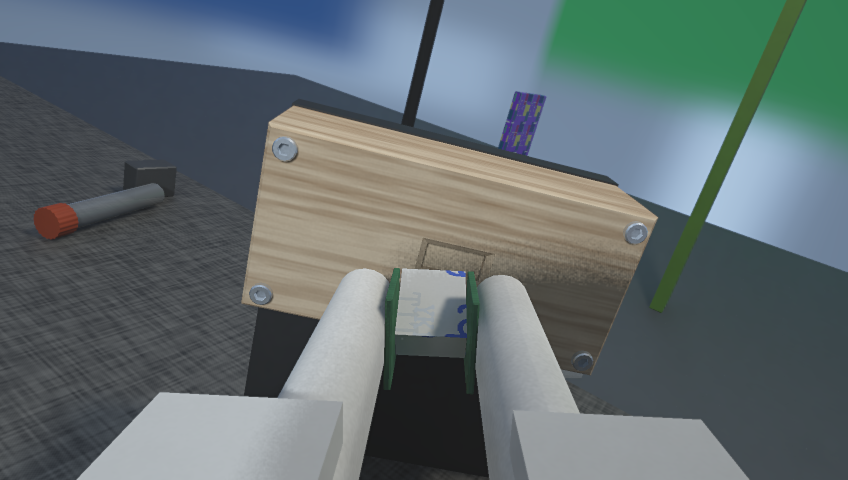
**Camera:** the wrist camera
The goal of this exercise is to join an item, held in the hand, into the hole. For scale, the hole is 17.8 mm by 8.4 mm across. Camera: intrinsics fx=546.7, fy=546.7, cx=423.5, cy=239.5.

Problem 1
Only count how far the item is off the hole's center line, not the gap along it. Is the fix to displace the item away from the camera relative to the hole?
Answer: Yes
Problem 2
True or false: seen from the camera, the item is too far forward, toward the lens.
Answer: True
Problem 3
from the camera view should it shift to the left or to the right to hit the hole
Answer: to the right
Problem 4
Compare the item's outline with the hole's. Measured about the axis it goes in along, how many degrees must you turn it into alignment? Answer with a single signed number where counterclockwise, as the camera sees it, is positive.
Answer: -13 degrees
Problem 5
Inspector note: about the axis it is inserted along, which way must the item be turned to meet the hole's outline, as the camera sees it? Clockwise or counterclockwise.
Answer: clockwise
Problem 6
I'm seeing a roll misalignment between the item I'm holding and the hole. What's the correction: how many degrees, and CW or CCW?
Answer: 13° CW
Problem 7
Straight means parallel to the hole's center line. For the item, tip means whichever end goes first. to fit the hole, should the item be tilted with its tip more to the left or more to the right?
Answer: left
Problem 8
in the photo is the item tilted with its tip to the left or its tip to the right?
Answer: right
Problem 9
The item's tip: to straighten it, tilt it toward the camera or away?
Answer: Away, by 16°.
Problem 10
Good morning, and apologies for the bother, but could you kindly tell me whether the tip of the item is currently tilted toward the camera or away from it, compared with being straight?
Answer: Toward
